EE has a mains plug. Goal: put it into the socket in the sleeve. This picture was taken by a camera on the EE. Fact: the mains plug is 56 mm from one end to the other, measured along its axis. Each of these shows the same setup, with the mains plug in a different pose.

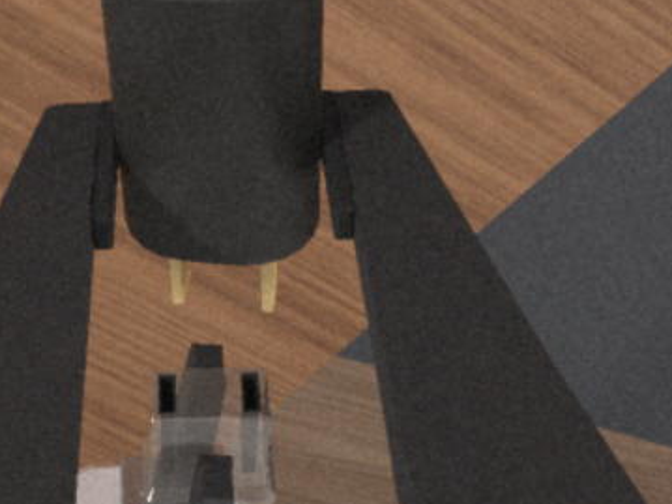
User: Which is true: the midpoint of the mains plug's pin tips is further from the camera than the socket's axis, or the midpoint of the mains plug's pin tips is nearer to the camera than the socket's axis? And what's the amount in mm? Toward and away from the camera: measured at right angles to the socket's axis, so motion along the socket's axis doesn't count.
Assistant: 2 mm further

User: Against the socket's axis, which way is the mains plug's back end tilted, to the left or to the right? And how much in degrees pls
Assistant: 3 deg left

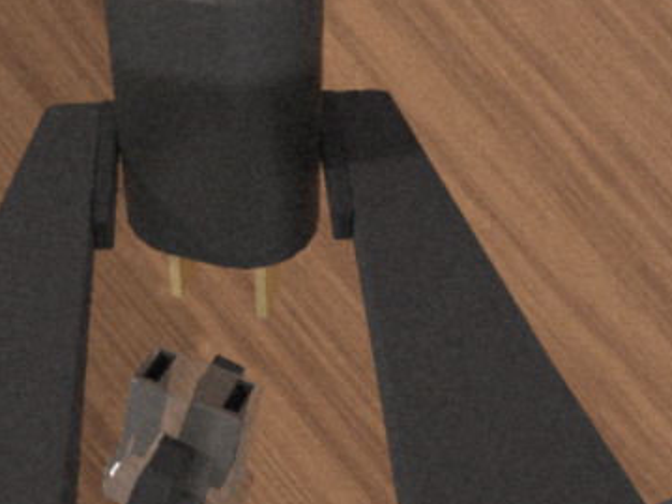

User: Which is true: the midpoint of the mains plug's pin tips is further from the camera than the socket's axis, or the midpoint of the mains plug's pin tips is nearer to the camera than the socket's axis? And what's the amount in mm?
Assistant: 1 mm further

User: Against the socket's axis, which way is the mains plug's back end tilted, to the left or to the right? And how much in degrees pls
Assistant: 10 deg left

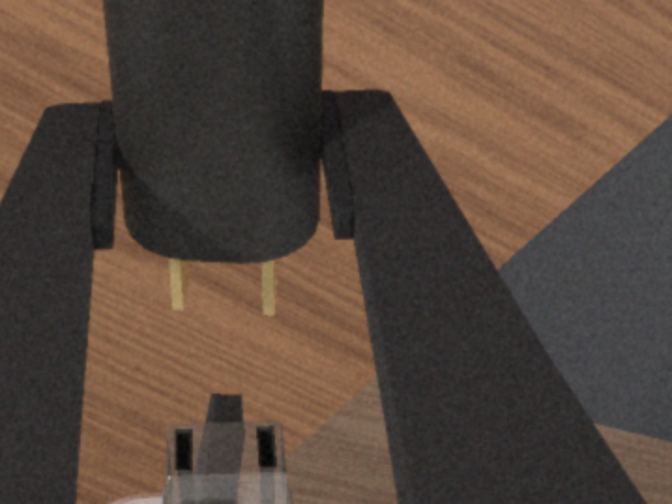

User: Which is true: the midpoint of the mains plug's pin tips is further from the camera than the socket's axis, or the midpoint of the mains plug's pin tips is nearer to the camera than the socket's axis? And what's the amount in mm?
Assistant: 4 mm further

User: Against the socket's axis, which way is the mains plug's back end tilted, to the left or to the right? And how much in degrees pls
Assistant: 0 deg

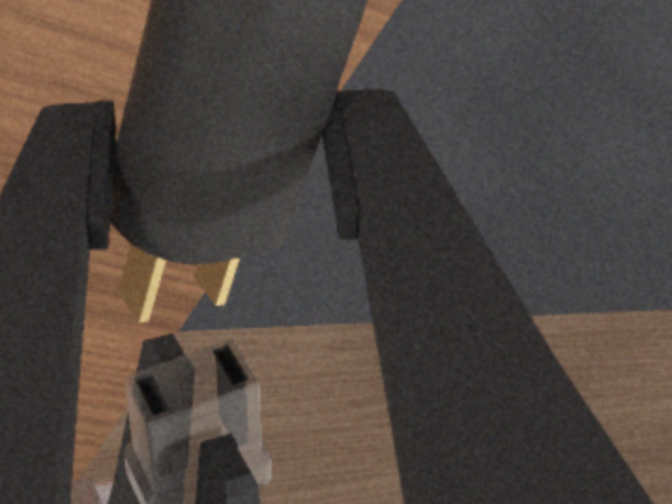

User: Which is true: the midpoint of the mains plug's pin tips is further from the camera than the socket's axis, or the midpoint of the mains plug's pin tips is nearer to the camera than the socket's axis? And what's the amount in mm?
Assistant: 1 mm further

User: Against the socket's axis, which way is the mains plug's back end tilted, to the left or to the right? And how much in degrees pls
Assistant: 17 deg right

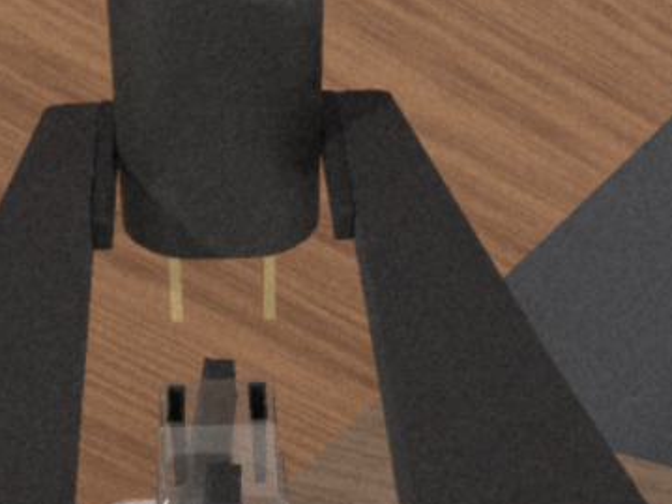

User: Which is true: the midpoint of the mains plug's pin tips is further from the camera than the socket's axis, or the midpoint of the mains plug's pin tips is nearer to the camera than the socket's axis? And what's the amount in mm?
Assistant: 5 mm nearer

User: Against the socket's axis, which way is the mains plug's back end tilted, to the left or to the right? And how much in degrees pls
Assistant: 1 deg right

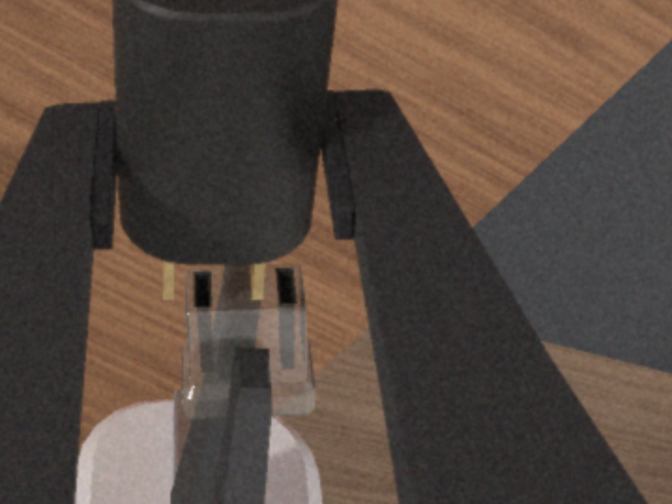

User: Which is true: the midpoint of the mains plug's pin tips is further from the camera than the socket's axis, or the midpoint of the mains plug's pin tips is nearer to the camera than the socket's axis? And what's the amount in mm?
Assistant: 6 mm nearer

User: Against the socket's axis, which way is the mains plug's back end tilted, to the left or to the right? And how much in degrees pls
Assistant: 4 deg right

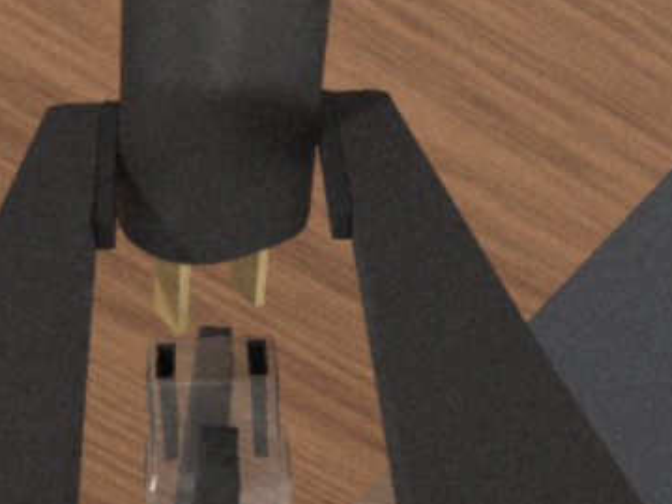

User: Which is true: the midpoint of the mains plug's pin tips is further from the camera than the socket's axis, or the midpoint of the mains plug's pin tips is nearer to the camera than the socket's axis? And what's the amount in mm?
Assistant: 4 mm further

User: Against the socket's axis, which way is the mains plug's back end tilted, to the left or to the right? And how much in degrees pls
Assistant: 5 deg right

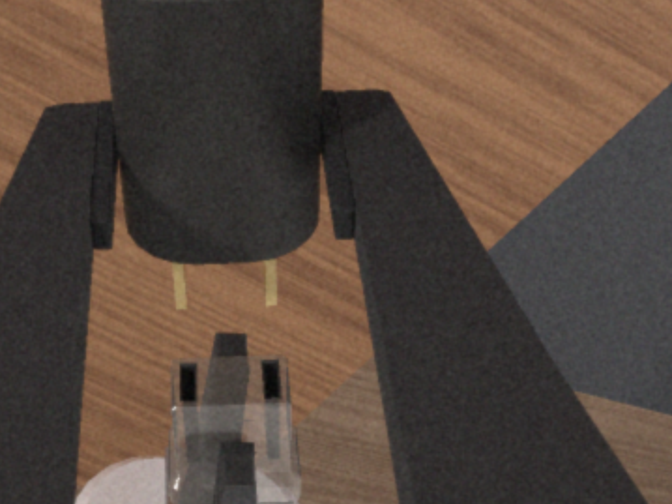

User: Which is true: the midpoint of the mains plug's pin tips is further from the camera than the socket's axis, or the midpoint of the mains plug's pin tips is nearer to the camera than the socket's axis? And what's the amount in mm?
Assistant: 0 mm

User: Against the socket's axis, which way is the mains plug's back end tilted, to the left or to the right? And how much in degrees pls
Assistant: 0 deg
